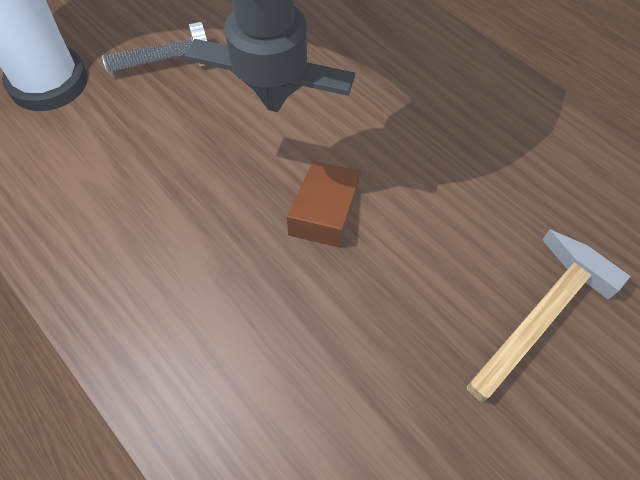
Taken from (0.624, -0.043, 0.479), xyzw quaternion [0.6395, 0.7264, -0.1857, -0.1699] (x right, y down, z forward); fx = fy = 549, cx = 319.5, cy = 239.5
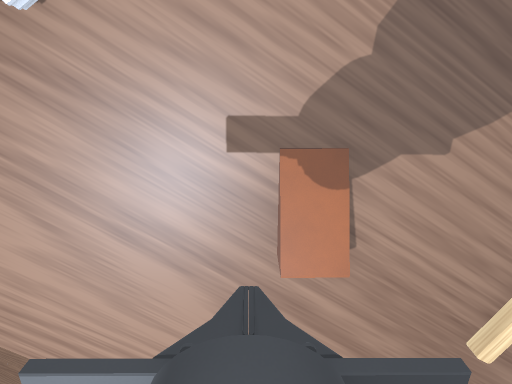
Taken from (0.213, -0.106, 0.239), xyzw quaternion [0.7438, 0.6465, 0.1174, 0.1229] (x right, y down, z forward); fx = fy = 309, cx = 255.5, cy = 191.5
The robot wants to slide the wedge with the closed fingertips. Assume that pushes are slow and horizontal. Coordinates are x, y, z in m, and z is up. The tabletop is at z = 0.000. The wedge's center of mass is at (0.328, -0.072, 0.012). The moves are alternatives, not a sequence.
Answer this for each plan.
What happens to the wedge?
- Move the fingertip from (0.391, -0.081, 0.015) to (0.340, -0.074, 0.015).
It slides along with almost no turn.
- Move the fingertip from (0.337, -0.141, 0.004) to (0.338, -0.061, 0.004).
It slides, and turns counterclockwise by about 45° (seen from above).
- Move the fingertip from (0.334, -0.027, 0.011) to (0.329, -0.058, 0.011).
It slides along with almost no turn.
